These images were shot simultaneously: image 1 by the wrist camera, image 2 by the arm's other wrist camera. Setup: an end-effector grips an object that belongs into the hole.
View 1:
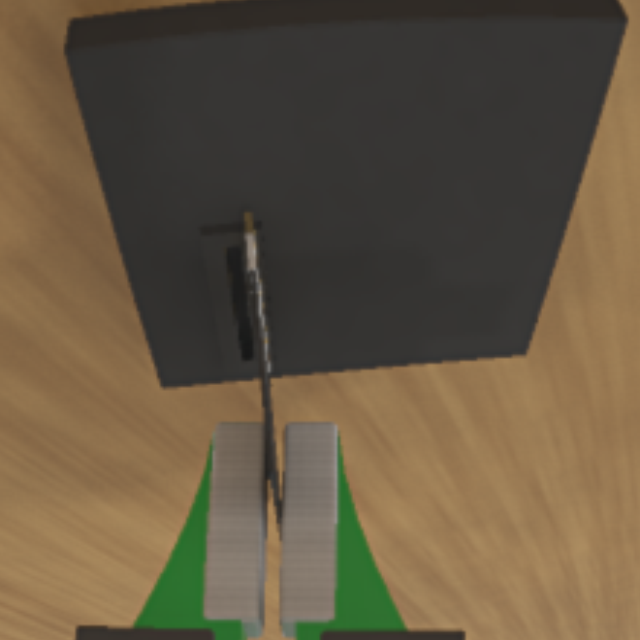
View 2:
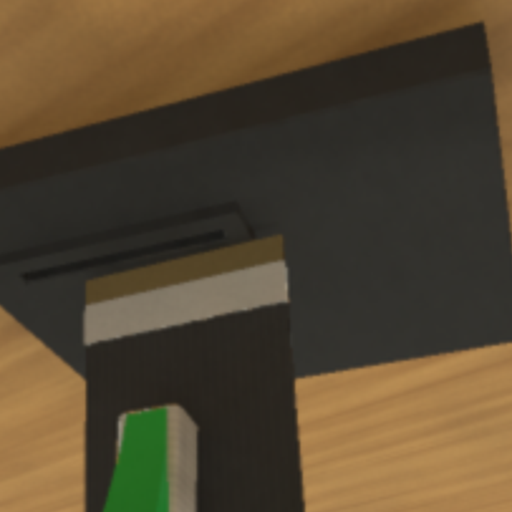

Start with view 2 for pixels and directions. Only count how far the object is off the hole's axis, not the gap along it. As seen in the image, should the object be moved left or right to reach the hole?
Left
